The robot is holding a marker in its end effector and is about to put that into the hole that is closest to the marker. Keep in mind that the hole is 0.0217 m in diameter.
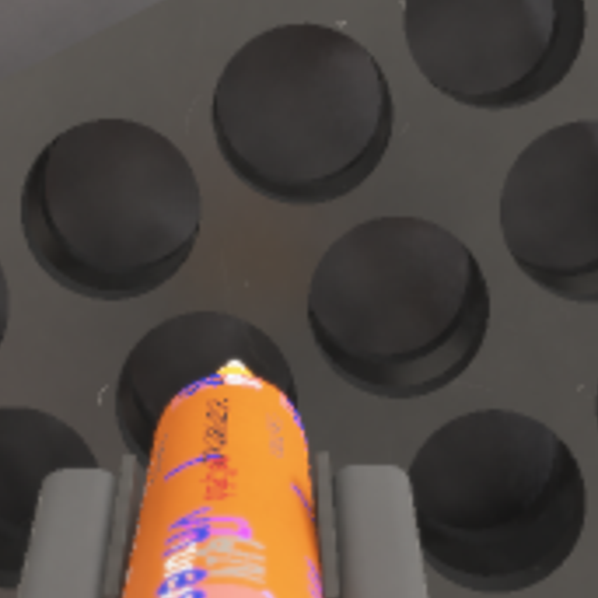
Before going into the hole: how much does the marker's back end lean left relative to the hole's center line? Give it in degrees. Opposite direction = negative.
-0.4
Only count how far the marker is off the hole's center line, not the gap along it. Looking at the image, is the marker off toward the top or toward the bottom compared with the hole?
It's off toward the top of the image.
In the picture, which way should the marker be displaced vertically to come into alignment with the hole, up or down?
Down
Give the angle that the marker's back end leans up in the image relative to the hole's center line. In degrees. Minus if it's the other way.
0.0
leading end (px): (234, 367)
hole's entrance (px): (205, 402)
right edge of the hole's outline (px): (296, 402)
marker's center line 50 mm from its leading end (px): (226, 531)
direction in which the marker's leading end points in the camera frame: [0.01, 0.02, 1.00]
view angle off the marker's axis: 14.6°
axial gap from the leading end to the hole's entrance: 0.012 m
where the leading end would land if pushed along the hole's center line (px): (236, 341)
